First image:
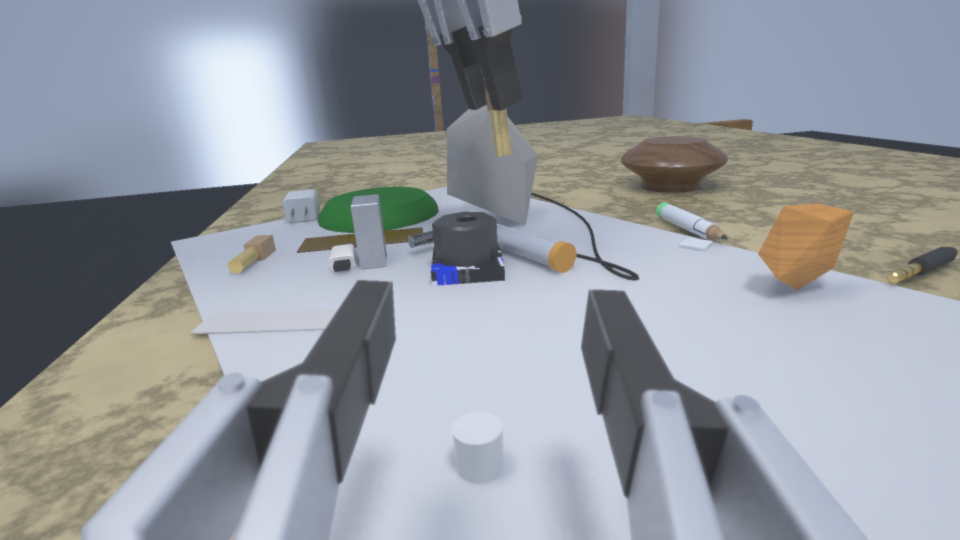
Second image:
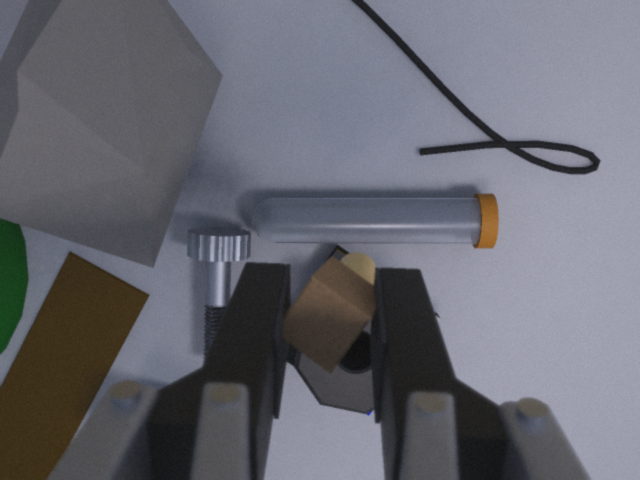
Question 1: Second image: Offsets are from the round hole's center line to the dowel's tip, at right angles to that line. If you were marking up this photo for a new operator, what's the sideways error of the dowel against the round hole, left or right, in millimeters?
Left, 1.3 mm

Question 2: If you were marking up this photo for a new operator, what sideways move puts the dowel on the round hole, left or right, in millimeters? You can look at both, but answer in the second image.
Right, 1.3 mm

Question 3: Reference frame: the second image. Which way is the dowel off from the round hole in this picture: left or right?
left

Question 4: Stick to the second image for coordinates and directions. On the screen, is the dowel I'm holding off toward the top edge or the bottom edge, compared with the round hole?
top

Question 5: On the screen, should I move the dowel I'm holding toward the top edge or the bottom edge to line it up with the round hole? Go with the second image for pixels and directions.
bottom

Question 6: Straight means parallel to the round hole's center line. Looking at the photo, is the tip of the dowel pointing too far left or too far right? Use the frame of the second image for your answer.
It's pointing too far right.
